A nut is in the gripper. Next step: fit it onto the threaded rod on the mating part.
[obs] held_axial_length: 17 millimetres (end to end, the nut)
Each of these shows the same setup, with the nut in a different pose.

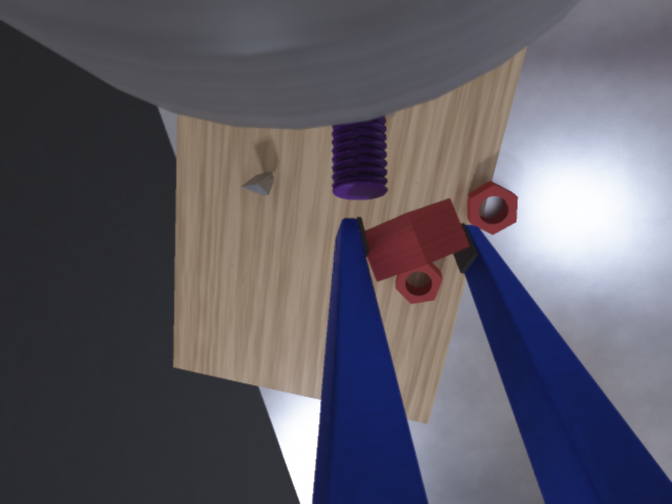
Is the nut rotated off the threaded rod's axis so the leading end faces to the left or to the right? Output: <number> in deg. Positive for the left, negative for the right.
20
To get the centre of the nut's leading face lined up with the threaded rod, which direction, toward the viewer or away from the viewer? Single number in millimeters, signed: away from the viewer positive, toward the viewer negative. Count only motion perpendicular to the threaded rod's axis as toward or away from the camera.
-3
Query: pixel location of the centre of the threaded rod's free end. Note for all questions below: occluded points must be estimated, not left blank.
[359, 193]

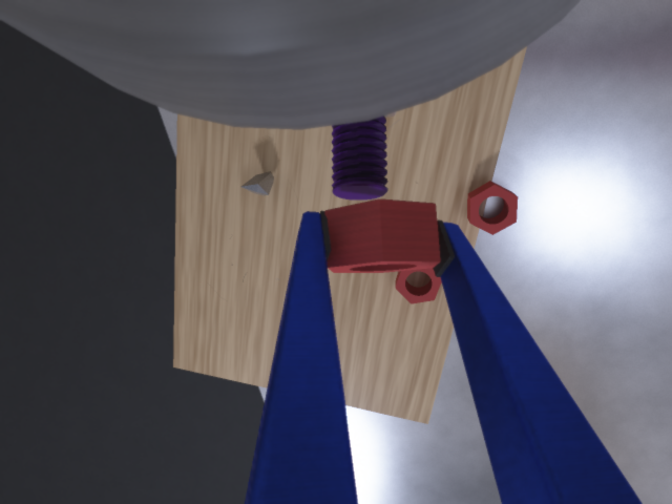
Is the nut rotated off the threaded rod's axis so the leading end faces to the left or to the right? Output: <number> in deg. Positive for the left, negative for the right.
2
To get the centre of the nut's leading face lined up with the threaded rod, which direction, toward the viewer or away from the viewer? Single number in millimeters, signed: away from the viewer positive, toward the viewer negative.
14
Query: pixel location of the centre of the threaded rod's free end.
[359, 193]

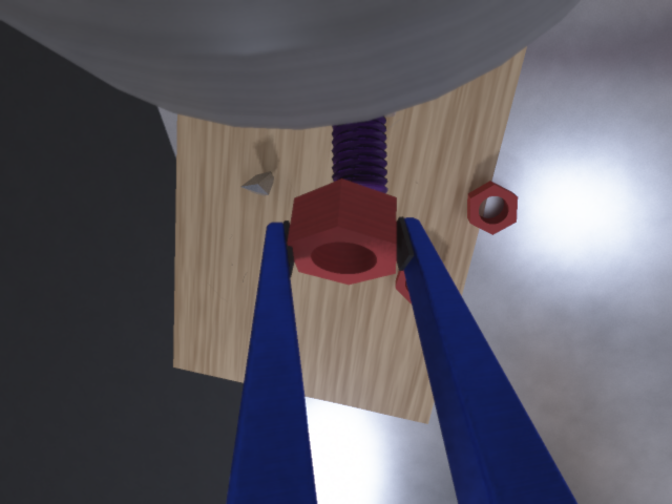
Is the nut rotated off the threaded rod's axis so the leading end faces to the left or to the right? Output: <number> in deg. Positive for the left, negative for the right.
-4
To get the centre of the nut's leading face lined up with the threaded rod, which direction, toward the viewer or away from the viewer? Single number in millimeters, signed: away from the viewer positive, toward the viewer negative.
7
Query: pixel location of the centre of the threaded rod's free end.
[359, 193]

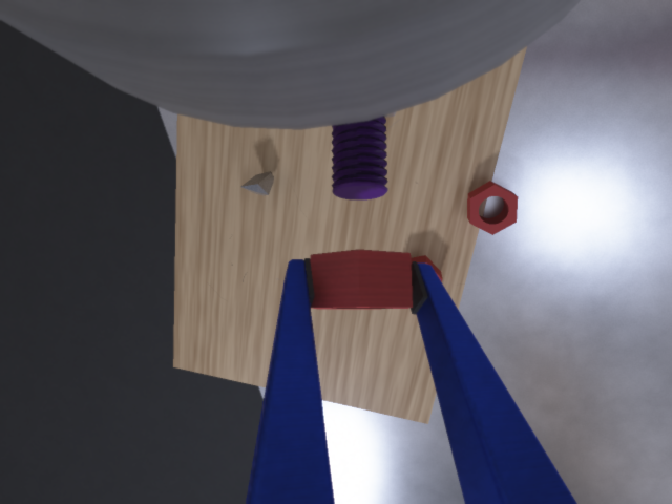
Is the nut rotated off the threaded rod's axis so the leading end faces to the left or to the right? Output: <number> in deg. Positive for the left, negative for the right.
0
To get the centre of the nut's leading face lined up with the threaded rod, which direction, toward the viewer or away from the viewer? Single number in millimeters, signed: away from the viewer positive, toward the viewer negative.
0
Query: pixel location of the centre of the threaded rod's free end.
[359, 193]

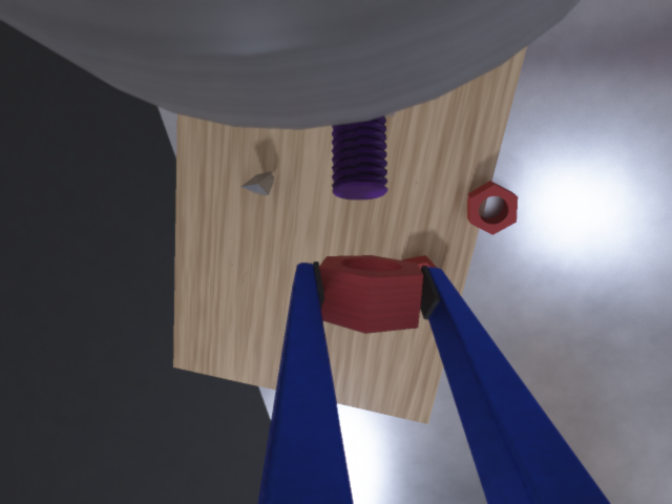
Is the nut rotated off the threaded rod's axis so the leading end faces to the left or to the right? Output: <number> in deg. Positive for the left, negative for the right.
-5
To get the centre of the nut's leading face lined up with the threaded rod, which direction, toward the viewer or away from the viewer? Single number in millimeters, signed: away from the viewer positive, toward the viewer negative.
5
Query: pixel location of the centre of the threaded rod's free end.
[359, 193]

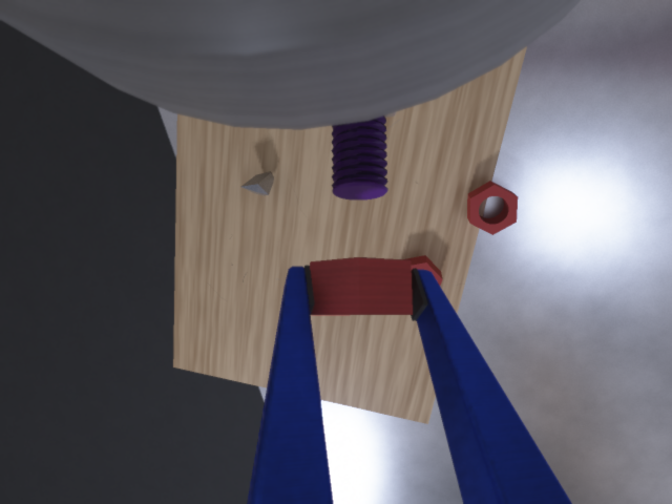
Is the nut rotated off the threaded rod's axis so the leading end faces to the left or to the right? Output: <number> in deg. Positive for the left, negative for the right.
0
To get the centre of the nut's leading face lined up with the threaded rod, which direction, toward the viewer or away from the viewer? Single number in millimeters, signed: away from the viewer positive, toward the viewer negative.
0
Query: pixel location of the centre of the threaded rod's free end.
[359, 193]

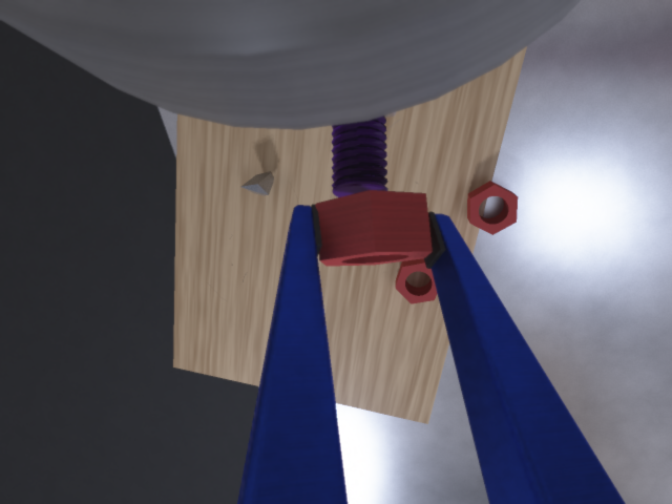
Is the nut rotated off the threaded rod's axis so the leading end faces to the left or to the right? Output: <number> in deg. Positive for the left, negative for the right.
4
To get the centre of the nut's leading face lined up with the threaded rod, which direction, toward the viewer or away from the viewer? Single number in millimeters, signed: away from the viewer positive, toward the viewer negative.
15
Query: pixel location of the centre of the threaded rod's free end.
[359, 193]

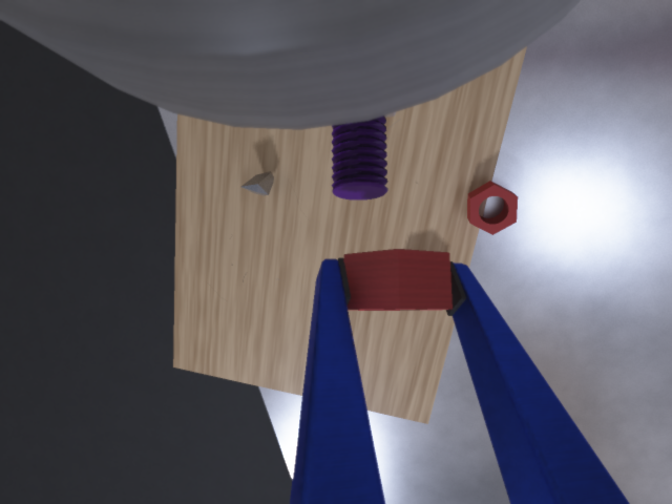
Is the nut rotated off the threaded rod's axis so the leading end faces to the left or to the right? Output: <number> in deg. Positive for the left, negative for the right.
0
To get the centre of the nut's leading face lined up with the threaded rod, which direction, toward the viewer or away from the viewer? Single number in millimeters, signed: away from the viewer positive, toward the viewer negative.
5
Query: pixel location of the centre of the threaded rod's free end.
[359, 193]
